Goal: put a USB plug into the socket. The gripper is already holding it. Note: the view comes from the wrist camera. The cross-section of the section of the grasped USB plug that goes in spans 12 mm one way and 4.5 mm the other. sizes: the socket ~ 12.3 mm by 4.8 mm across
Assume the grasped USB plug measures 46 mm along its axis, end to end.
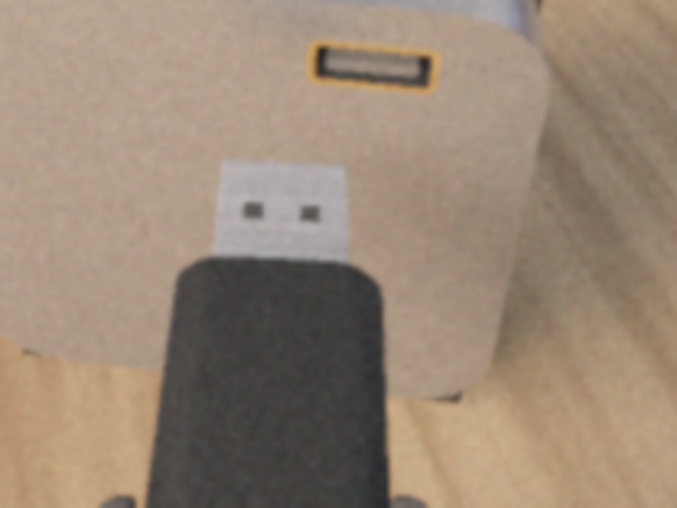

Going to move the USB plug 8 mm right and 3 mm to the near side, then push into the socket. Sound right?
Yes. It's already straight, so go ahead.
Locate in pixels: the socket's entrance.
(372, 67)
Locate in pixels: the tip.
(284, 176)
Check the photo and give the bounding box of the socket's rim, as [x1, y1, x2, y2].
[313, 44, 434, 89]
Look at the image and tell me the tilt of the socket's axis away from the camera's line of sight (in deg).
45°
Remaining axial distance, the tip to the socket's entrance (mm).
12 mm
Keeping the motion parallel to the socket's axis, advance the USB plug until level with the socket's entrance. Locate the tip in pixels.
(292, 83)
